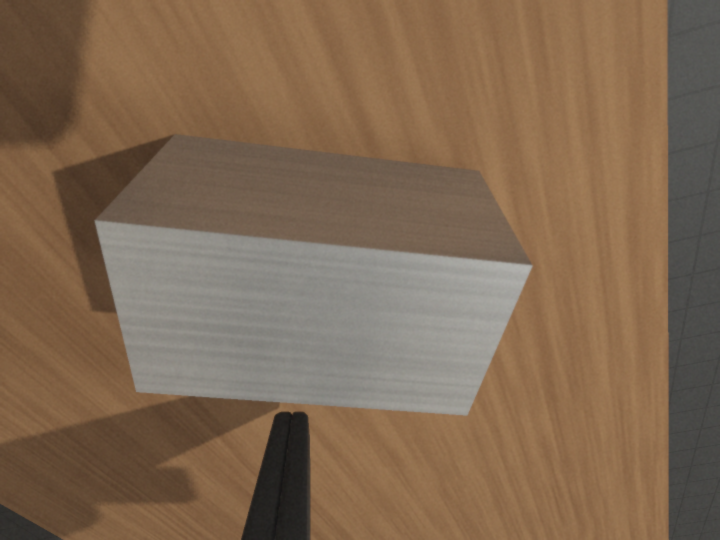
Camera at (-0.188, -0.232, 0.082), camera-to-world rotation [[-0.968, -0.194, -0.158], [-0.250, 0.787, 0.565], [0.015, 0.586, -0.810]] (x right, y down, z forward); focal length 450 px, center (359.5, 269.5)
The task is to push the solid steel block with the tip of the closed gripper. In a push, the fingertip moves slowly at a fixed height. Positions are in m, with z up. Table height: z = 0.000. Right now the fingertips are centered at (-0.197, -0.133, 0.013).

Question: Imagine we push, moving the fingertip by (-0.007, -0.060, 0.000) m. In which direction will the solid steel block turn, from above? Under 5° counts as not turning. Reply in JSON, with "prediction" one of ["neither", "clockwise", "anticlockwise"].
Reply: {"prediction": "anticlockwise"}

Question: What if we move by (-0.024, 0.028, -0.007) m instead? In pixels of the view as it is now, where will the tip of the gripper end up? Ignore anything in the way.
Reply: (358, 470)

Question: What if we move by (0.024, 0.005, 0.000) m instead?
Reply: (195, 421)

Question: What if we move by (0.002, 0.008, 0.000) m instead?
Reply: (282, 440)
